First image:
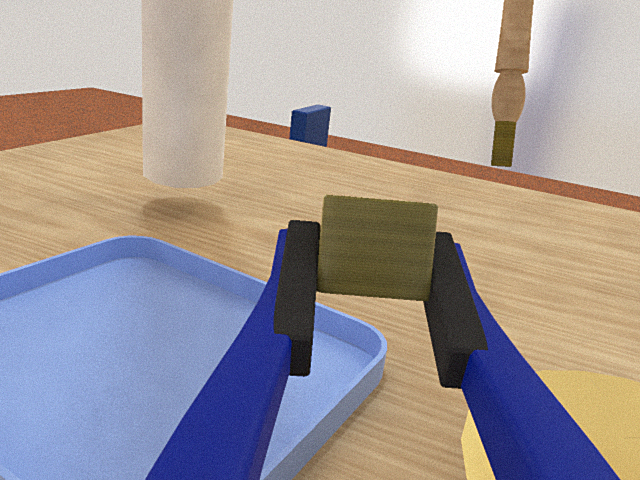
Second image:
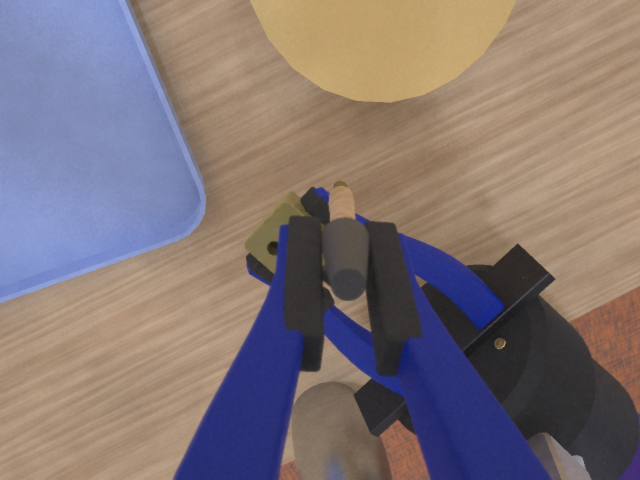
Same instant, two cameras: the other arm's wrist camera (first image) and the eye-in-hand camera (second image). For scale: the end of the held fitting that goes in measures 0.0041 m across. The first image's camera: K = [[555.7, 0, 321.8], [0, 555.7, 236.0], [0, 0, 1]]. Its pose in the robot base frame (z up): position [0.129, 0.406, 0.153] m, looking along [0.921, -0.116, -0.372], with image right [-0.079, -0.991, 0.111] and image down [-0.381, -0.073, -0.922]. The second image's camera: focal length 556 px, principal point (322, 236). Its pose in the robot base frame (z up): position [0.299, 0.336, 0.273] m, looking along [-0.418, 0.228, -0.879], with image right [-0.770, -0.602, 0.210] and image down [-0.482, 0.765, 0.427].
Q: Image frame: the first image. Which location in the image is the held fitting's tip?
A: (501, 166)
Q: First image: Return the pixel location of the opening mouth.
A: (354, 196)
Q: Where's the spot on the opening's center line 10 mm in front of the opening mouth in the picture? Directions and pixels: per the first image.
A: (359, 147)
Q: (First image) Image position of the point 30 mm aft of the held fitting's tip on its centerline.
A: (517, 13)
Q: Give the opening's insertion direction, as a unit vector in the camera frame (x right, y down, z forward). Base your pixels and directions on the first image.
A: [-0.08, 0.99, 0.08]
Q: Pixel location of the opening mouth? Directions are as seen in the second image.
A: (274, 248)
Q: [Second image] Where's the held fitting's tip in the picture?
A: (340, 187)
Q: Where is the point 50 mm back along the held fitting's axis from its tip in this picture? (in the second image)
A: (344, 240)
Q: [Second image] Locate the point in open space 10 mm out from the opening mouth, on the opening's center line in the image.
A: (270, 258)
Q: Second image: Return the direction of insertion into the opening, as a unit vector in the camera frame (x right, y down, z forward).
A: [0.03, -0.26, 0.96]
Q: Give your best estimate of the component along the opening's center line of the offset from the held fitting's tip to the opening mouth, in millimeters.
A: 9 mm
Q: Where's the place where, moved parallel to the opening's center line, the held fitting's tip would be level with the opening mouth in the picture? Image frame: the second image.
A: (340, 182)
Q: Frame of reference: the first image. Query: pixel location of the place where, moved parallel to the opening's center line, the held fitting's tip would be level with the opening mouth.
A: (496, 208)
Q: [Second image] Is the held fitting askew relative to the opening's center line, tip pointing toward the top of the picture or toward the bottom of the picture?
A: up
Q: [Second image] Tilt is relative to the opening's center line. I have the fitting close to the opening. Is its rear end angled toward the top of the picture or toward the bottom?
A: Bottom
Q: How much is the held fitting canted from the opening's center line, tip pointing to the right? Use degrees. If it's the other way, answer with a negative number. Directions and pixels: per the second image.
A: -1
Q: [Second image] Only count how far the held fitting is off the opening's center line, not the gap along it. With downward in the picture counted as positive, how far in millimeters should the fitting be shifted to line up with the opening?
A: +21 mm
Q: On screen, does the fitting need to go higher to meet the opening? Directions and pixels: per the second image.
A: No
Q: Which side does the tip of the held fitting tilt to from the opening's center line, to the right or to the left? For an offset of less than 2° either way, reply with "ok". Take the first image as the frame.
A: ok
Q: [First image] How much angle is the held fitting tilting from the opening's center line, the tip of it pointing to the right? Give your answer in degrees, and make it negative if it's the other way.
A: 0
